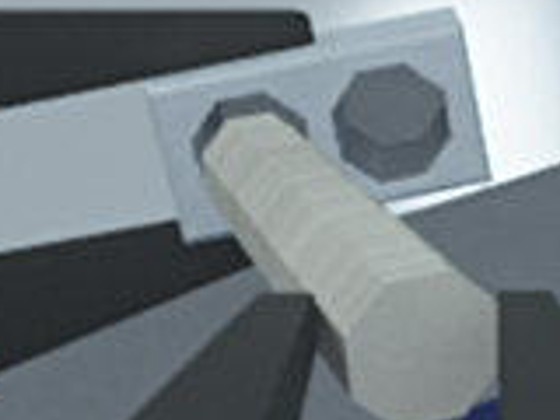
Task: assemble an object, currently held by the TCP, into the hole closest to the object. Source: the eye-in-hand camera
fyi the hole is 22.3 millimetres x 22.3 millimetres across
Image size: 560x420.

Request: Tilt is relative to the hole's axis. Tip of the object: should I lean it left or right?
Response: Right.

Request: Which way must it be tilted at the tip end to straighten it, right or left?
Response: right

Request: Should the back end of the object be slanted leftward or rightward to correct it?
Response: It should be slanted leftward.

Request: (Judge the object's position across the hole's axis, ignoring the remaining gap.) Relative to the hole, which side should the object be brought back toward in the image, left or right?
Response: Left

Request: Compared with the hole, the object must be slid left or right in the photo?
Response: Left

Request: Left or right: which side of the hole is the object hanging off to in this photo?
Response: right

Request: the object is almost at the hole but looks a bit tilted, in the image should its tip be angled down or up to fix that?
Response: its tip should be angled down.
